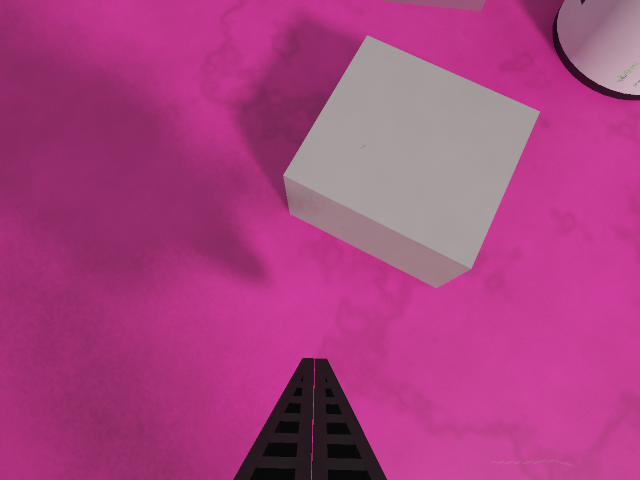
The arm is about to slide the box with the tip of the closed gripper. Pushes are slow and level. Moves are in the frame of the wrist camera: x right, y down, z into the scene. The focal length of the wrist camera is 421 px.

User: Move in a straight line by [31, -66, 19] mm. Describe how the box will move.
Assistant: It slides along with almost no turn.

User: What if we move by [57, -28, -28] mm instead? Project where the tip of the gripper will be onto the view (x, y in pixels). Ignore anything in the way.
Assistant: [515, 298]

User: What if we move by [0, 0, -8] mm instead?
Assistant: [314, 374]

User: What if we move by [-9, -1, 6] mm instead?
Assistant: [289, 359]

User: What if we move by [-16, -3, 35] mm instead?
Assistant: [277, 337]
